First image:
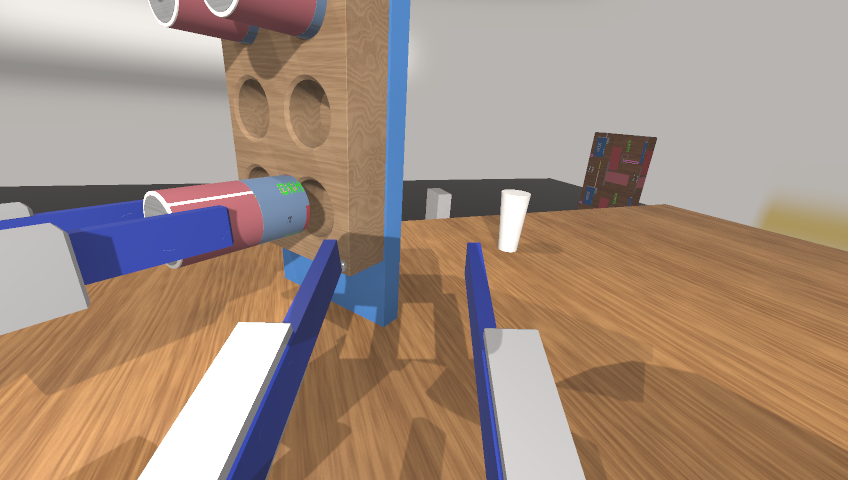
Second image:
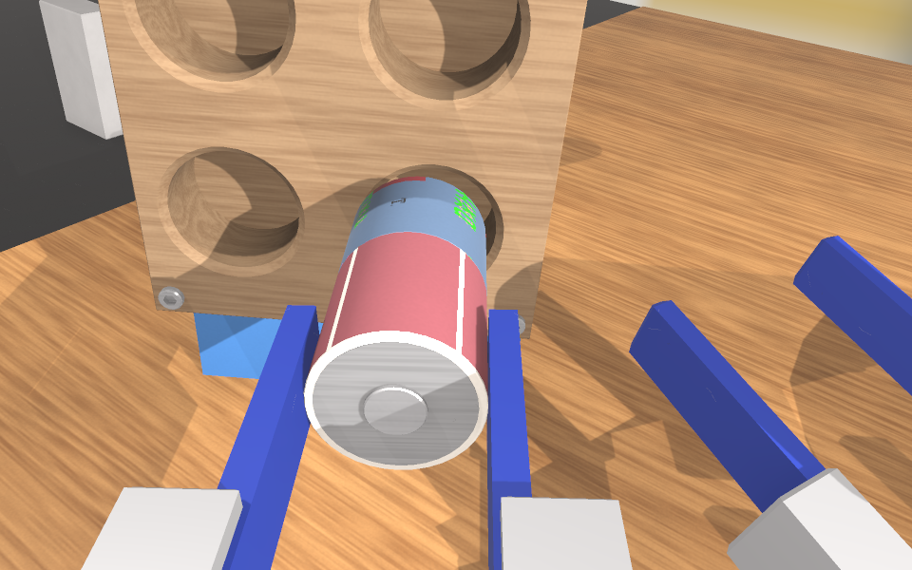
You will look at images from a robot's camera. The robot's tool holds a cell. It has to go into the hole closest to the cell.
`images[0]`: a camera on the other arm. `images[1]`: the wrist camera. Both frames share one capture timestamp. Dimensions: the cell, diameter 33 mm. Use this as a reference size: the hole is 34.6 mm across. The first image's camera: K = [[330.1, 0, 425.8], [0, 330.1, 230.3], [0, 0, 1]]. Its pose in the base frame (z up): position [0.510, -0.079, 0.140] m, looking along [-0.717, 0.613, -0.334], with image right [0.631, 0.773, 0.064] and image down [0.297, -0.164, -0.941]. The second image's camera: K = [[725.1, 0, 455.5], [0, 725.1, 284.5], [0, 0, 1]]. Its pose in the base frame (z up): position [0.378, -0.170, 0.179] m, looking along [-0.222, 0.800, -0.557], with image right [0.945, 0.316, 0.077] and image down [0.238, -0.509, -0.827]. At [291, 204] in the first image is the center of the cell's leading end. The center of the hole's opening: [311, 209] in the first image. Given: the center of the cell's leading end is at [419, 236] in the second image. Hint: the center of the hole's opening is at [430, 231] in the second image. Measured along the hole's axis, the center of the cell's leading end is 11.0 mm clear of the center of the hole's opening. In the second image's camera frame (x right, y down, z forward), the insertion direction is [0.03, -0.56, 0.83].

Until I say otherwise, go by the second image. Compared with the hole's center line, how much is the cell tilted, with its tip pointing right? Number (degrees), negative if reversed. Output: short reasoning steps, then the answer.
Tip at [419, 236]
50 mm back along its center line: [401, 367]
If it were straight, that would be at [401, 367]
The difference has a component of 0.0 px left
At about 5.25 px/mm, that's 0.0 / 5.25 = 0.0 mm
Its back end leans asin(0.0 / 50) = 0° that way
Final answer: 0

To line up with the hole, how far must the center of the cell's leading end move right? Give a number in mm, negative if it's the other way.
2.7

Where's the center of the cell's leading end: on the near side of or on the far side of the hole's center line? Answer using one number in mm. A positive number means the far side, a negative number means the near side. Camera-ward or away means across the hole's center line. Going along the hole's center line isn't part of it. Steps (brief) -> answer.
The second image: tip at [419, 236], hole at [430, 231]
The first image: tip at [291, 204], hole at [311, 209]
Let g be the gap along the axis, d the offset away from the second image's camera, and s the offset to the right in the second image
s ≈ -2.7 mm
In the second image it looks 1.5 mm out along the axis: 0.5 g + 0.87 d + 0.01 s = 1.5
In the first image it looks 9.3 mm out along the axis: 0.81 g + 0.23 d - 0.53 s = 9.3
Solving: g = 11.0 mm, d = -4.6 mm
Final answer: -4.6
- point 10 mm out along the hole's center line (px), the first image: [296, 213]
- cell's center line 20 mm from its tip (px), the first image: [256, 211]
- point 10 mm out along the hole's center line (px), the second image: [428, 251]
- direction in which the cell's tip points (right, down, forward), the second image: [0.03, -0.56, 0.83]
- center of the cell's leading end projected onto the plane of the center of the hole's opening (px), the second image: [422, 215]
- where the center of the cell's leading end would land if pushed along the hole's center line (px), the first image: [308, 200]

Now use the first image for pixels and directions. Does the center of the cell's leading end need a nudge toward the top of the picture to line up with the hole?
no

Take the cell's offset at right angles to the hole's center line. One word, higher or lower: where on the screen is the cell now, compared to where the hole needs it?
higher
